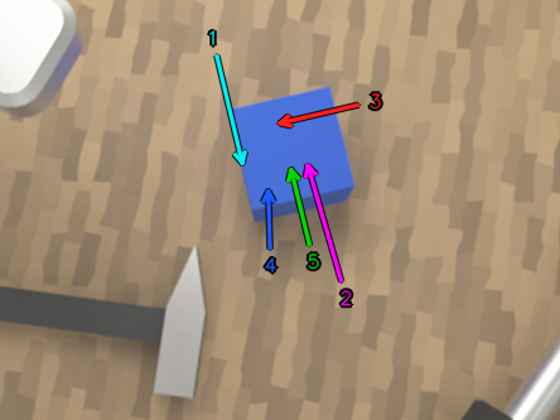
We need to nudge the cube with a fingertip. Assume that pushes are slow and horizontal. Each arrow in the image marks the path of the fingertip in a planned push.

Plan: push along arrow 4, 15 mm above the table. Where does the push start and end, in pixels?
From (270, 248) to (268, 191)

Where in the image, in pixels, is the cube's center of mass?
(290, 157)

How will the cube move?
It slides, and turns clockwise by about 25° (seen from above).
